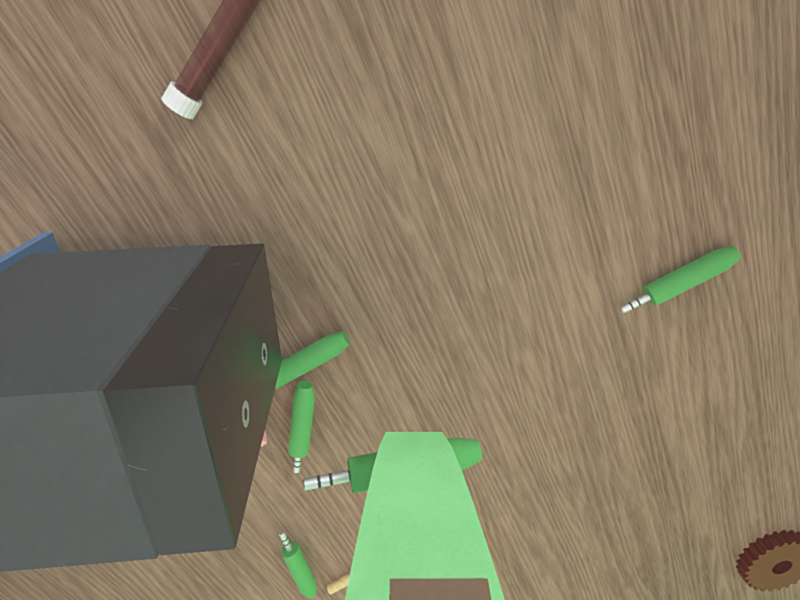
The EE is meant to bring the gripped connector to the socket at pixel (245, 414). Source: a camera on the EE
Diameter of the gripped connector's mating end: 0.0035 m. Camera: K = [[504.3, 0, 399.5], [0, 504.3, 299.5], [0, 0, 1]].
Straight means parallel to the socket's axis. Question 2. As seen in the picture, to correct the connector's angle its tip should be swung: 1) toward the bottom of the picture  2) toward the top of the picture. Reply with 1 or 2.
2
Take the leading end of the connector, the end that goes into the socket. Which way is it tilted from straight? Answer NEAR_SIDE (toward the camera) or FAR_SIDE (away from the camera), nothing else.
NEAR_SIDE
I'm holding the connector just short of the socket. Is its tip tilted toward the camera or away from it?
Toward the camera.
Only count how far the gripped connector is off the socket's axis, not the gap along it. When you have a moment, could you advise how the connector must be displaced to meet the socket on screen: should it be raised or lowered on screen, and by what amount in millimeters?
Raised, 21.4 mm
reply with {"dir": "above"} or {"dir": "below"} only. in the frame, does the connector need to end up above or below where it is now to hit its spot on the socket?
{"dir": "above"}
